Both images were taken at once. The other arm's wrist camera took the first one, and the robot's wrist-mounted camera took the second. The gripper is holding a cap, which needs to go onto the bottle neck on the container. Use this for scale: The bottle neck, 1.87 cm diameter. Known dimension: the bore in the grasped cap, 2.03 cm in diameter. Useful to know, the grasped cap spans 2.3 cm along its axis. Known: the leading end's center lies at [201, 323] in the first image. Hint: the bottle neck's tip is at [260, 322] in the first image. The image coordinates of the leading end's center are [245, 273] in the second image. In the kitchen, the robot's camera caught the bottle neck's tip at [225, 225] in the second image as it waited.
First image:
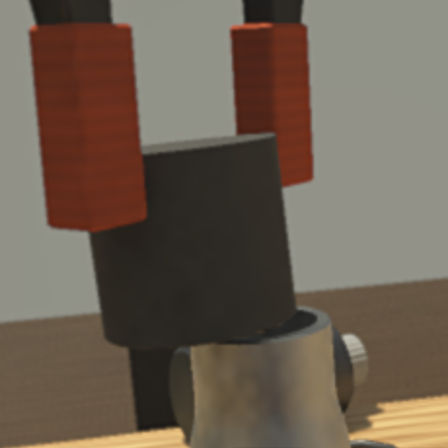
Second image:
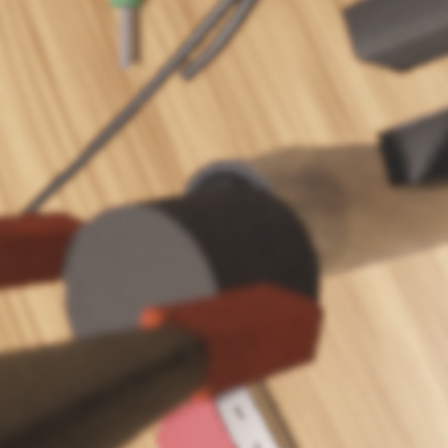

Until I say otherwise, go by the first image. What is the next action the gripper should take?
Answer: Swing the cap's back end 2° to the right, pivoting on its leading end. Move the cap 0.75 cm to the right. Then slide it straight on.
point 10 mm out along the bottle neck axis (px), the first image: [253, 247]
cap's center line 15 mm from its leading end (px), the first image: [186, 209]
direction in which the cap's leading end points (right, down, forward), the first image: [0.11, 0.98, 0.17]
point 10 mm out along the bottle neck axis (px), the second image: [181, 231]
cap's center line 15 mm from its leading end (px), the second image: [178, 294]
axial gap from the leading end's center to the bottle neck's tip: 0.07 cm
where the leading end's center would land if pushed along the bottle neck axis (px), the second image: [248, 273]
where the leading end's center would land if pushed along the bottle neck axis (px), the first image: [202, 328]
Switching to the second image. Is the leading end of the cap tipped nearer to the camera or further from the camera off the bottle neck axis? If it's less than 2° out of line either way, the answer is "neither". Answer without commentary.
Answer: neither
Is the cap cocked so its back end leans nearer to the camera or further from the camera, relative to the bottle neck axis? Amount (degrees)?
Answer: 1° further
